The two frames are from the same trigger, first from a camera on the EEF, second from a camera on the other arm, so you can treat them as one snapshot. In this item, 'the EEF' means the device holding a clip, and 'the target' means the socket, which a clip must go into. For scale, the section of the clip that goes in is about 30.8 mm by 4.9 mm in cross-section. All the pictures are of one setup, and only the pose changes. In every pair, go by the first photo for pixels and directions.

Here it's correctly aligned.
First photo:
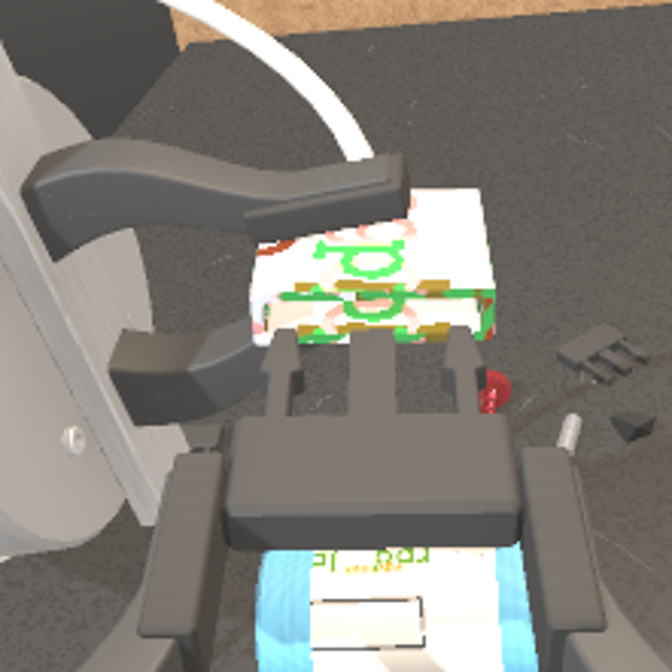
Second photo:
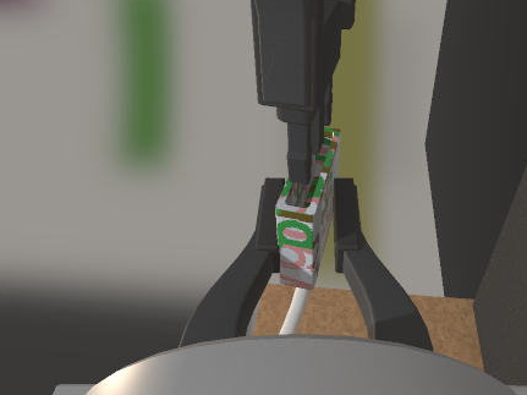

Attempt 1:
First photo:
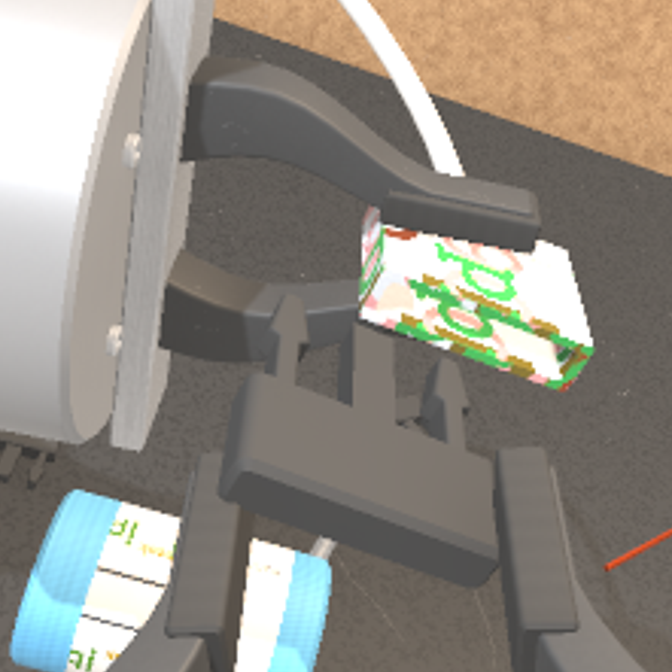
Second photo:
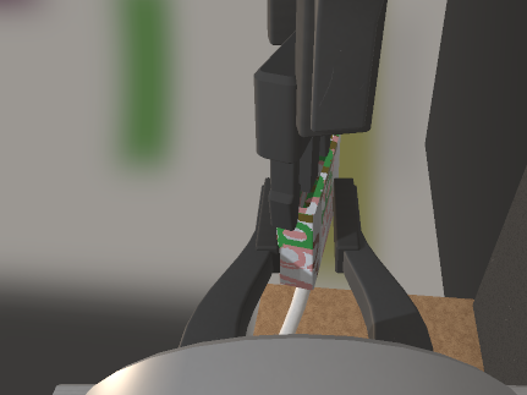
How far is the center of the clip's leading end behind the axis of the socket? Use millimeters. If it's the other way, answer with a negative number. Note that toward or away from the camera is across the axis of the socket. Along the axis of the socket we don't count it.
-6.2

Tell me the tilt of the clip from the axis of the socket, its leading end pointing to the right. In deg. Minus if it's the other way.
0

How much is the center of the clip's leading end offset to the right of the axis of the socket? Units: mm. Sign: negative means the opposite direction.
-16.4
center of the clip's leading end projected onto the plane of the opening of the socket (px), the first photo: x=367, y=304

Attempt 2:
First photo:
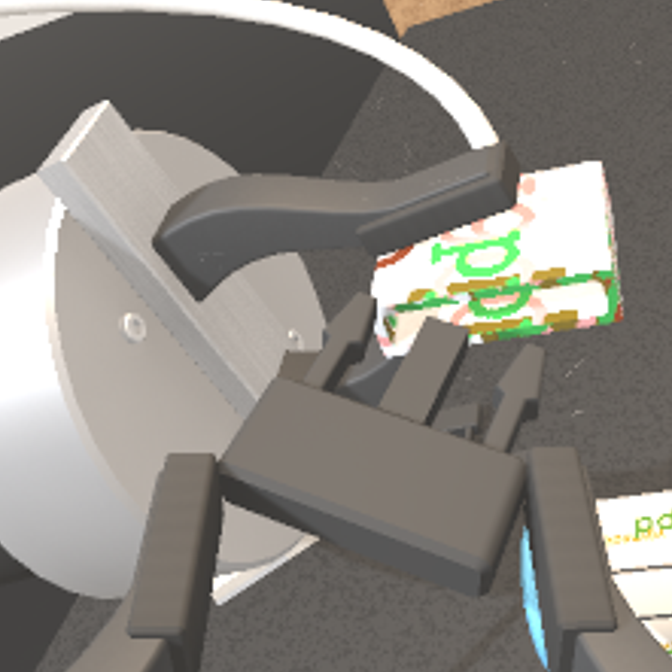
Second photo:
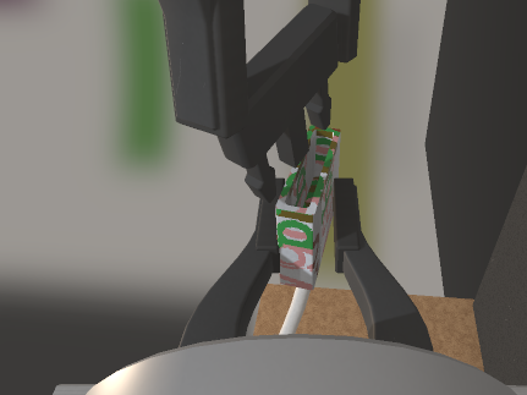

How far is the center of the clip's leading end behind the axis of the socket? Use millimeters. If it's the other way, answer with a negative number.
-1.5

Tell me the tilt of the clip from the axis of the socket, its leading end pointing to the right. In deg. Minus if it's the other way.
16

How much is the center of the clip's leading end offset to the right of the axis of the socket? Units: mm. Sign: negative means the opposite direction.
-6.1
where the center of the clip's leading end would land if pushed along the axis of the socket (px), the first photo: x=451, y=303

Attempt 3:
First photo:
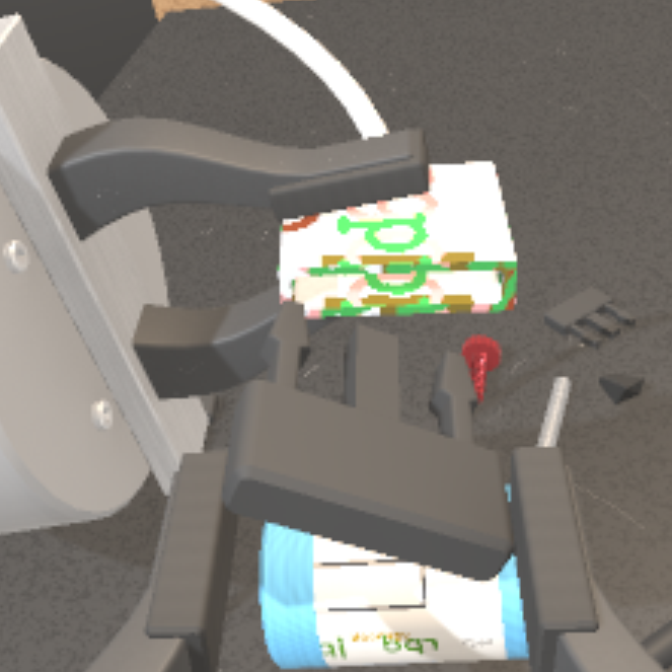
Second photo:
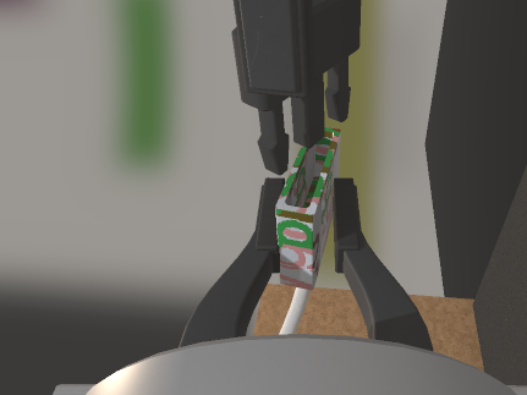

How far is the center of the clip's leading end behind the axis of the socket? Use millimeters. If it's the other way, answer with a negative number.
0.2

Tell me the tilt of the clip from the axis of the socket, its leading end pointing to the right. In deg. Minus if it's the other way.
2

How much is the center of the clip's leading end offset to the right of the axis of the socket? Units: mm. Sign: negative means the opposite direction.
-4.4
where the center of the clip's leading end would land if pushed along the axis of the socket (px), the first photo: x=369, y=292

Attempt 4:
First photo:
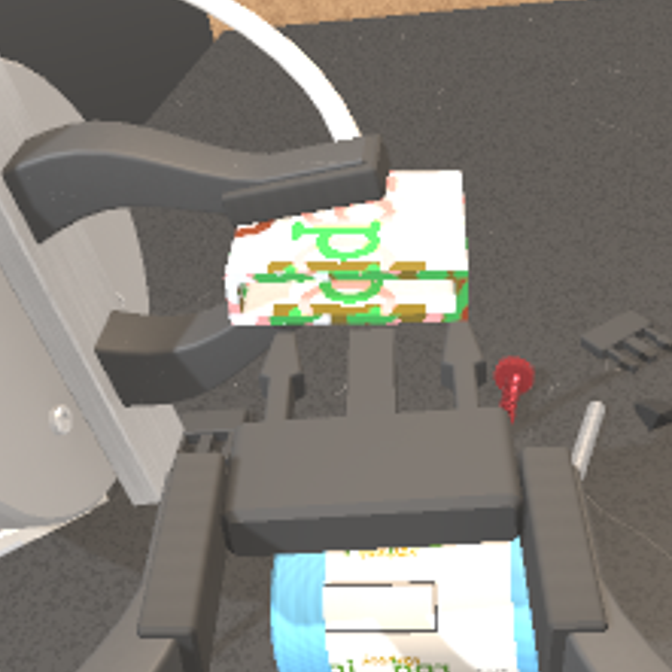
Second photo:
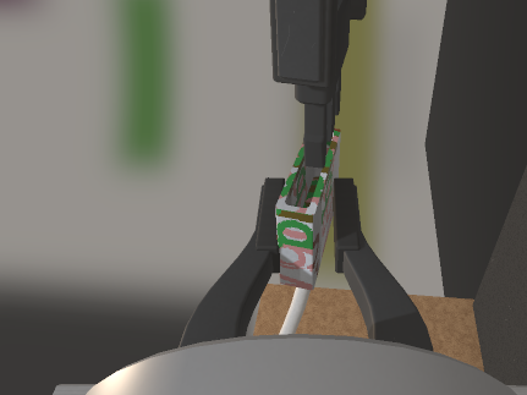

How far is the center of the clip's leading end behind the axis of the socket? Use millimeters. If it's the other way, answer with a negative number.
1.8

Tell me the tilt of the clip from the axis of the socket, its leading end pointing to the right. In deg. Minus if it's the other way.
-2

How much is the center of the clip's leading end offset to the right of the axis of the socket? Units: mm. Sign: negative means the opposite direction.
4.2
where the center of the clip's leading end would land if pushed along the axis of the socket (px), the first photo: x=374, y=309

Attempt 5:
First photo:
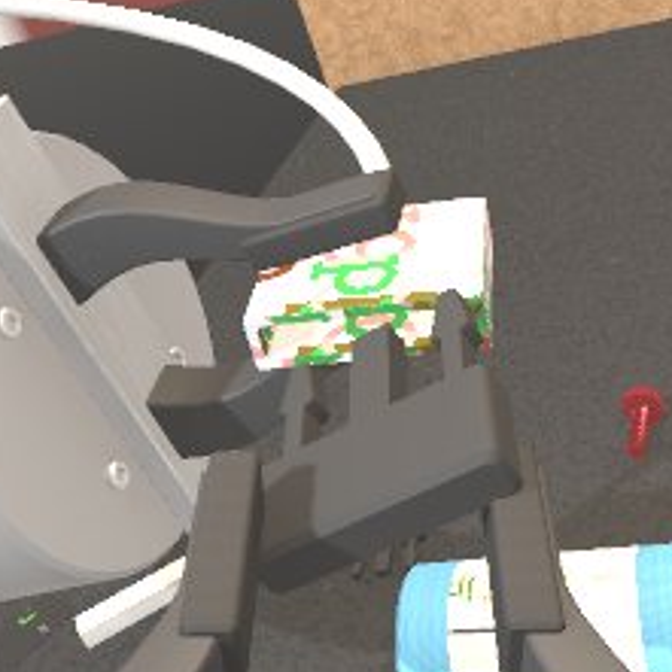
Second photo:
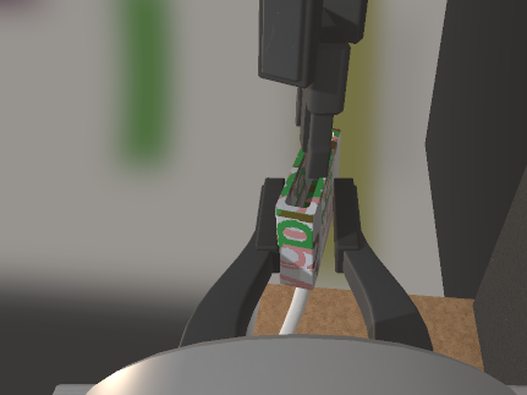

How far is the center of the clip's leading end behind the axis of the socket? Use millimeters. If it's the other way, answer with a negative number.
-2.0

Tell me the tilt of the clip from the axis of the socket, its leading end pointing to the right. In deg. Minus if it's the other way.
-6

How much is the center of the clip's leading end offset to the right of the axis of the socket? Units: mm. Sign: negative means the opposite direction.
2.0
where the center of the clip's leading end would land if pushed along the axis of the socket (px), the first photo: x=381, y=325
